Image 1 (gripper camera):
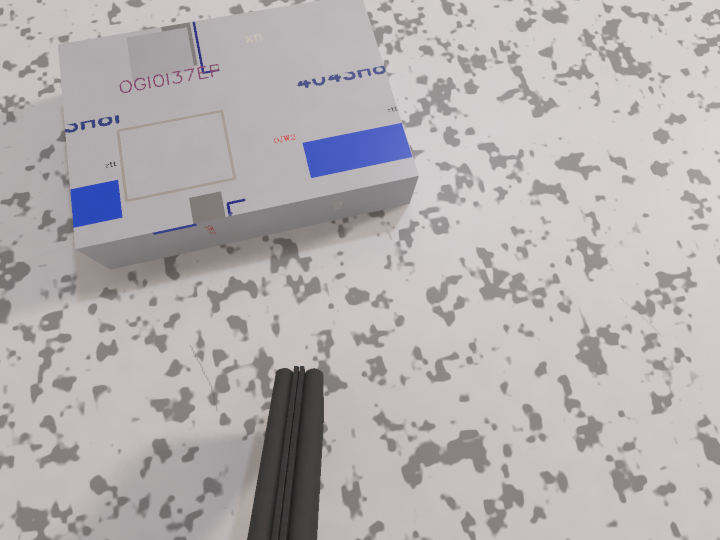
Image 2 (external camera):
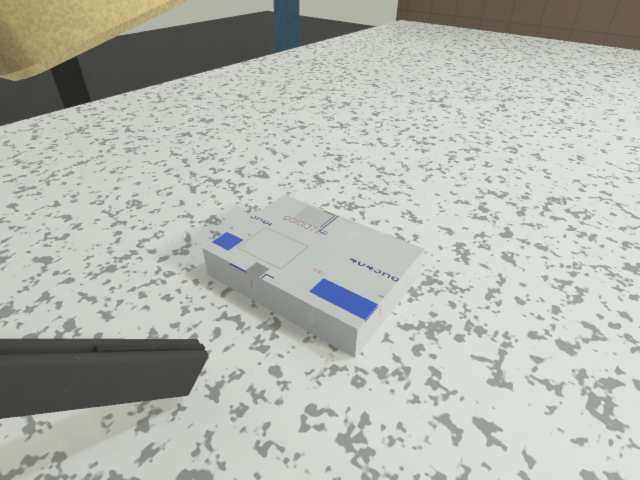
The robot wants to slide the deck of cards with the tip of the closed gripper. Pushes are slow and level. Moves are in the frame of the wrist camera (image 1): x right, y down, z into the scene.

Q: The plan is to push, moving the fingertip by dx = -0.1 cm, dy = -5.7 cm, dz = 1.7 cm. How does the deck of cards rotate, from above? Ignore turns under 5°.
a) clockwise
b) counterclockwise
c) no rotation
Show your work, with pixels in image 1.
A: The push goes from (301, 392) to (306, 167).
In image 1, it goes mostly up.
The center of mass is at (239, 126). Projected to the push's height, it's at (237, 120).
The push's line passes right of the center of mass.
Pushing up, right of the center of mass, turns it counterclockwise.
Answer: b

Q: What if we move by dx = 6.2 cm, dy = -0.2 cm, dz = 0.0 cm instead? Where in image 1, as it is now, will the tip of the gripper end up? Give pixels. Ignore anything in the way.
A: (560, 382)

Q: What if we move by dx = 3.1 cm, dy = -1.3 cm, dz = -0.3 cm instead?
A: (432, 339)

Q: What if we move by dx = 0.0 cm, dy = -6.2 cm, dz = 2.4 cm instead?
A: (312, 156)

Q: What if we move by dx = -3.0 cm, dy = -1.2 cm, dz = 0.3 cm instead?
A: (181, 339)
